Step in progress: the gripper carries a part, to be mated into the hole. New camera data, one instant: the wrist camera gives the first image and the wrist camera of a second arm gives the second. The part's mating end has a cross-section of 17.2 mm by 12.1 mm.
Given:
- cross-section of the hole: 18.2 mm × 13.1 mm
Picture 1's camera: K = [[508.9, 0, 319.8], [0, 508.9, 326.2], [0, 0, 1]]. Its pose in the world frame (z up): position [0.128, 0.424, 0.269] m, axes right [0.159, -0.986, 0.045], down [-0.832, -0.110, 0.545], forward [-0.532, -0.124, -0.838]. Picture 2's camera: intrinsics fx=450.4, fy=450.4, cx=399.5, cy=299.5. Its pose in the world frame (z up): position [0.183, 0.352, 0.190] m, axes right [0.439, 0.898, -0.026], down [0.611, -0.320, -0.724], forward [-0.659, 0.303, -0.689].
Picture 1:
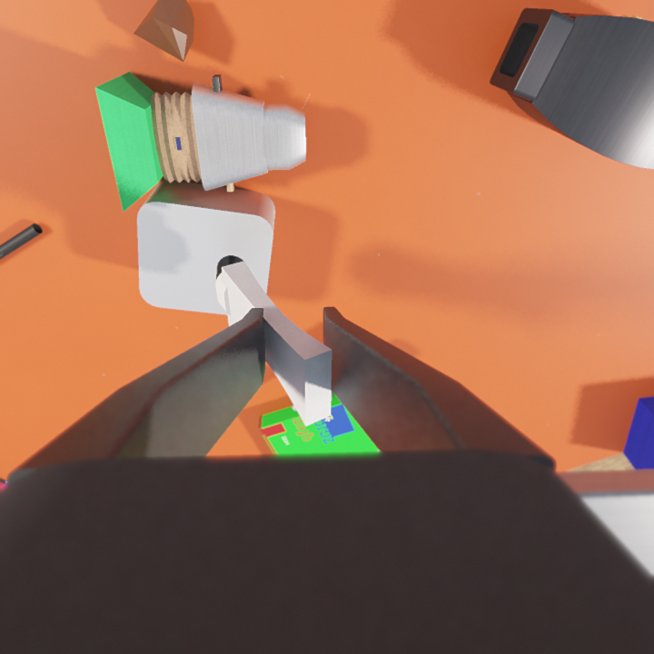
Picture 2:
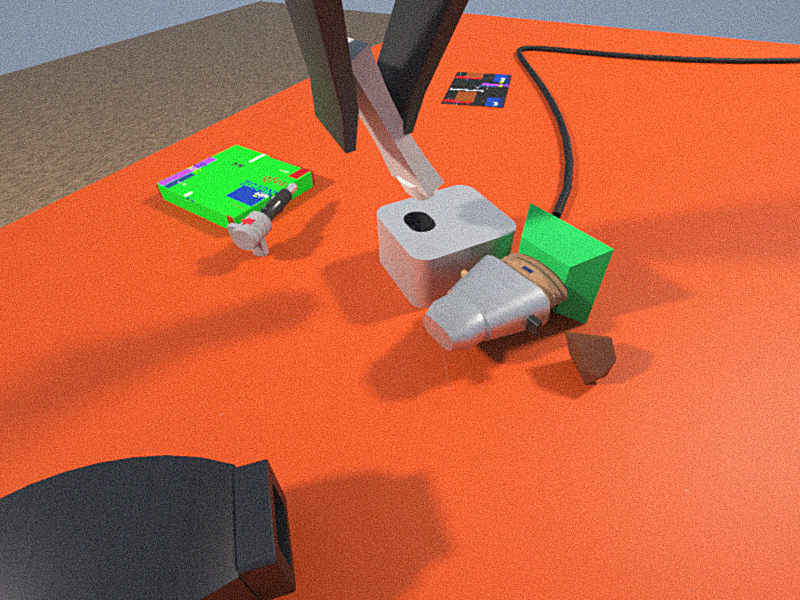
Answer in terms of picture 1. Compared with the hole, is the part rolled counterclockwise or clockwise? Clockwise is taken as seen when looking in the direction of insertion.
counterclockwise
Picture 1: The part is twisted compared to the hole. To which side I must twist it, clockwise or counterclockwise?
Clockwise
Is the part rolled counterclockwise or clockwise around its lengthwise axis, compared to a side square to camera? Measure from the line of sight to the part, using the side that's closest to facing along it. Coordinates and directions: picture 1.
clockwise
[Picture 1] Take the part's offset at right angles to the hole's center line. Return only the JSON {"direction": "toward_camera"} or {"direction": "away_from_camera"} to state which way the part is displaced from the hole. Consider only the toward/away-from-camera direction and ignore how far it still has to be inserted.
{"direction": "toward_camera"}
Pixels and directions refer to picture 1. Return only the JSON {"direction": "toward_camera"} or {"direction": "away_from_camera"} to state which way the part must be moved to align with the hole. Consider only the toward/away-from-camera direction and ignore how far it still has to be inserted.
{"direction": "away_from_camera"}
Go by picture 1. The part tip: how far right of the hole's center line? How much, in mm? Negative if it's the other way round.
1
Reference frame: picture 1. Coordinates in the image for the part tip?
[230, 287]
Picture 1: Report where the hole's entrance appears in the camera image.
[231, 274]
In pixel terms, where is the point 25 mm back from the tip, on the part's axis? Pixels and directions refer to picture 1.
[257, 318]
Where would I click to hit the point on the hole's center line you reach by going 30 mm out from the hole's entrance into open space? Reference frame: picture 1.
[223, 310]
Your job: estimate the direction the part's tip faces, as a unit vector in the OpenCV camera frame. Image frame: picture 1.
[-0.51, -0.51, 0.69]
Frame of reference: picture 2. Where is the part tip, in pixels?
[422, 188]
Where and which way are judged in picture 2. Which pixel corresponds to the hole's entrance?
[419, 221]
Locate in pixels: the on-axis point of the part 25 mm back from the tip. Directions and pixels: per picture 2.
[396, 146]
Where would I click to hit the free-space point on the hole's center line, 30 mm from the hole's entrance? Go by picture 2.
[419, 162]
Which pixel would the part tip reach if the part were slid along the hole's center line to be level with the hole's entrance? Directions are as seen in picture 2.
[422, 227]
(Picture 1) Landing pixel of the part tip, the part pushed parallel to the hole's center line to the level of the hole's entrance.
[235, 264]
